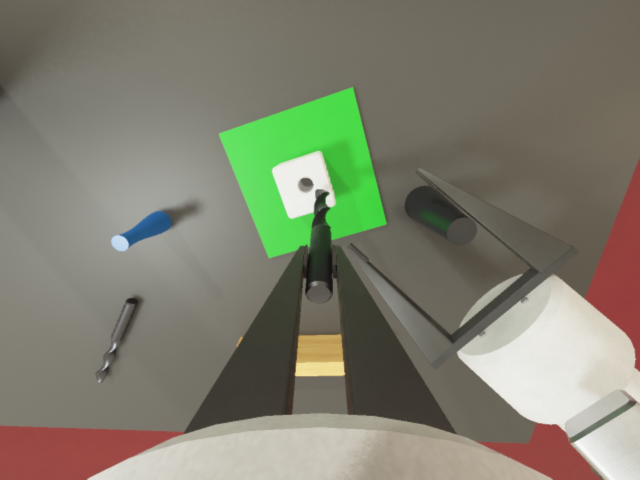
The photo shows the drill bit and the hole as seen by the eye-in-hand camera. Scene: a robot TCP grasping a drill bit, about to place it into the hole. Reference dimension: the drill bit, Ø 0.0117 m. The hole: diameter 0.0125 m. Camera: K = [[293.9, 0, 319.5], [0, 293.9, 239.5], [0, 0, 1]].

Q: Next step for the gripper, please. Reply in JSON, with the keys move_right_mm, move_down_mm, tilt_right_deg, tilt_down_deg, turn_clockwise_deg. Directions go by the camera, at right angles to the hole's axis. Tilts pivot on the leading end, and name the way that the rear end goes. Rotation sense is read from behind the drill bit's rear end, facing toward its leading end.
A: {"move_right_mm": -13.2, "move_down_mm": -4.1, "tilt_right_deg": 0, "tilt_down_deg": -9, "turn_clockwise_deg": 0}
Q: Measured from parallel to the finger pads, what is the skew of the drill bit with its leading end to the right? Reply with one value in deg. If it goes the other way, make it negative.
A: +1
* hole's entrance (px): x=305, y=185
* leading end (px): x=322, y=192
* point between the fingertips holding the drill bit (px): x=320, y=251
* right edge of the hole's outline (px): x=313, y=185
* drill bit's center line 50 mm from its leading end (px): x=321, y=219
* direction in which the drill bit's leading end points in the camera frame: [0.02, -0.48, 0.88]
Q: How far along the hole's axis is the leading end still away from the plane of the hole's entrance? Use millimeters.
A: Can't tell exactly from nearly end-on: about 3 to 28 mm. A look from the side would help.
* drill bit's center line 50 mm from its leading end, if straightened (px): x=322, y=207
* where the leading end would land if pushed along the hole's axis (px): x=322, y=190
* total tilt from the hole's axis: 9°
